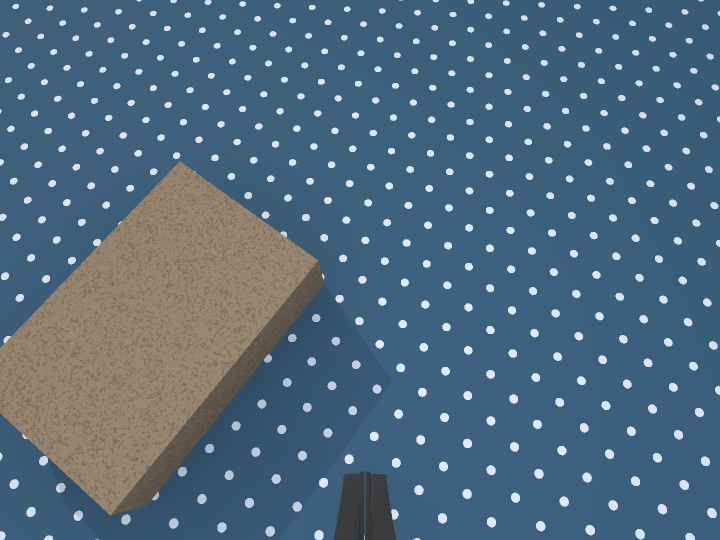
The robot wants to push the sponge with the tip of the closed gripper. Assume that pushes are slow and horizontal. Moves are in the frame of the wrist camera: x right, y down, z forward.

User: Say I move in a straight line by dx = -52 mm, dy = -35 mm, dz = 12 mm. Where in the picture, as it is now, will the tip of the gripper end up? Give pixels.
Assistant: [200, 358]

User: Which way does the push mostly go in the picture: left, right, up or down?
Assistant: left

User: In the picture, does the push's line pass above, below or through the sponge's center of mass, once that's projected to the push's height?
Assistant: Through it

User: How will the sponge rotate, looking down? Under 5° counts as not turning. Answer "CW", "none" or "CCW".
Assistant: none

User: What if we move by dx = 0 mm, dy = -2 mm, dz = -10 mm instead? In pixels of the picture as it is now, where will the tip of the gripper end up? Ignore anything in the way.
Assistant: [365, 492]

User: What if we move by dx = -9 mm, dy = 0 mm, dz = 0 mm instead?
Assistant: [334, 484]

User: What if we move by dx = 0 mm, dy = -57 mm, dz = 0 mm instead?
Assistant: [364, 291]

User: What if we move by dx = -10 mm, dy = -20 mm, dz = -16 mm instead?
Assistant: [325, 432]

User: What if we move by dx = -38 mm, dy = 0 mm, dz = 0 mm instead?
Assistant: [234, 484]
